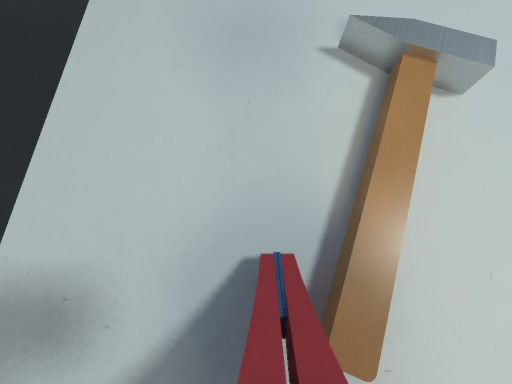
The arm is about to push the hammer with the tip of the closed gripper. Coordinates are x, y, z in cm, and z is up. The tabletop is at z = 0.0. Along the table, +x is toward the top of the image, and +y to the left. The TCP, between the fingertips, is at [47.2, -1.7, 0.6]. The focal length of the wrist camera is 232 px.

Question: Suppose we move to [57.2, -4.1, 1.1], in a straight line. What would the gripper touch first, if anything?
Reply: Nothing
